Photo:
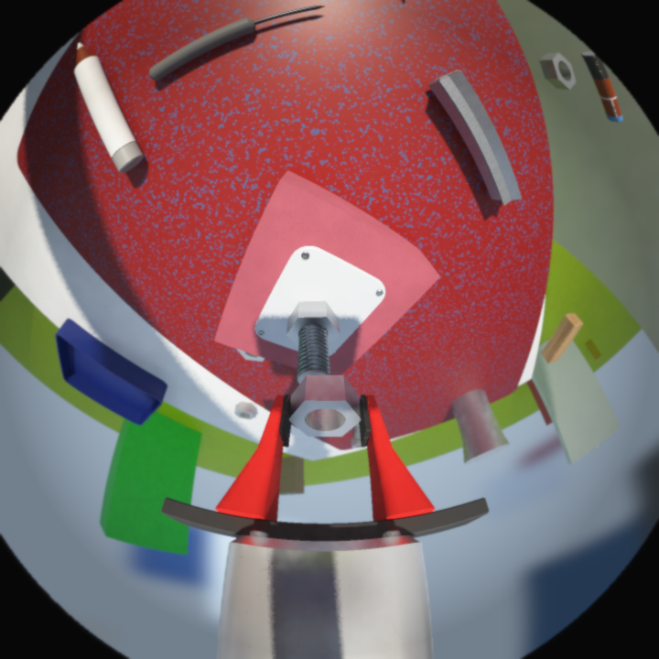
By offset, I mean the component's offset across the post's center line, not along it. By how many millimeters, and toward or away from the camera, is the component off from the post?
2 mm toward the camera.
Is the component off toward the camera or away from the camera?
toward the camera
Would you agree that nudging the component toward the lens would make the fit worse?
Yes
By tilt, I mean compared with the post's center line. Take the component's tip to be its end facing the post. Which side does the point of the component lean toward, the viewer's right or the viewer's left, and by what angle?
The viewer's right, 3°
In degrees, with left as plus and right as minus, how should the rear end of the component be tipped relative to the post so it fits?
-3°
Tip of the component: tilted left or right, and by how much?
Right by 3°
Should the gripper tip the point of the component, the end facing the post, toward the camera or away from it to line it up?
Toward the camera
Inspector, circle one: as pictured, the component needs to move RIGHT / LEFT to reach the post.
Left
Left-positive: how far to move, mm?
5 mm
